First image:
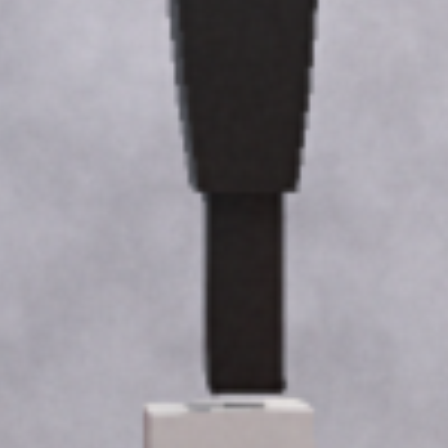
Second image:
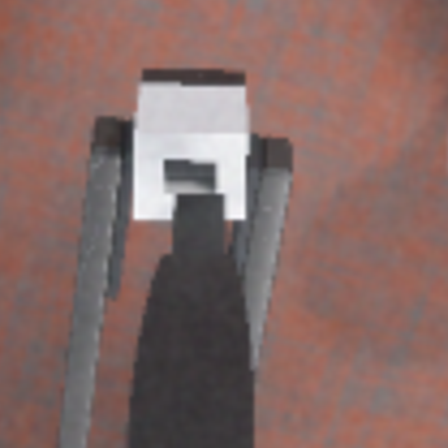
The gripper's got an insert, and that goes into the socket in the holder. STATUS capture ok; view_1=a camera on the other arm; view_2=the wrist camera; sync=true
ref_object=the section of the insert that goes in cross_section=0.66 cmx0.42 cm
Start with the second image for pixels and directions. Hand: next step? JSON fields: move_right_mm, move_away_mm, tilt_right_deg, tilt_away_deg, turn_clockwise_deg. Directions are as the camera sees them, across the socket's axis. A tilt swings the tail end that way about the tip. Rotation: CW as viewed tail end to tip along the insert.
{"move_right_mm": -1.5, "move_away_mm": -3.4, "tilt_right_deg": 0, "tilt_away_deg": -6, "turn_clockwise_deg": 1}
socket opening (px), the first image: (226, 406)
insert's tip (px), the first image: (245, 390)
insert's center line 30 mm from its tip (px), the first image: (241, 44)
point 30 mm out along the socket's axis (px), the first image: (218, 69)
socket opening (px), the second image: (190, 176)
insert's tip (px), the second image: (200, 207)
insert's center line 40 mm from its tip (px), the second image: (194, 381)
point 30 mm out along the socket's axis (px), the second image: (184, 274)
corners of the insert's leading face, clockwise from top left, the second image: (174, 192), (226, 192), (226, 221), (174, 221)
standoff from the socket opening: 2 mm
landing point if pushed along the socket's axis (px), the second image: (200, 202)
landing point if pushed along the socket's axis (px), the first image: (245, 408)
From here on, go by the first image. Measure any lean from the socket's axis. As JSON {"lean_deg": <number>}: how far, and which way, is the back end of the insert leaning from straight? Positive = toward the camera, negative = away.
{"lean_deg": 6}
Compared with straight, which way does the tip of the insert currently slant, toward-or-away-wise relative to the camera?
Away from the camera
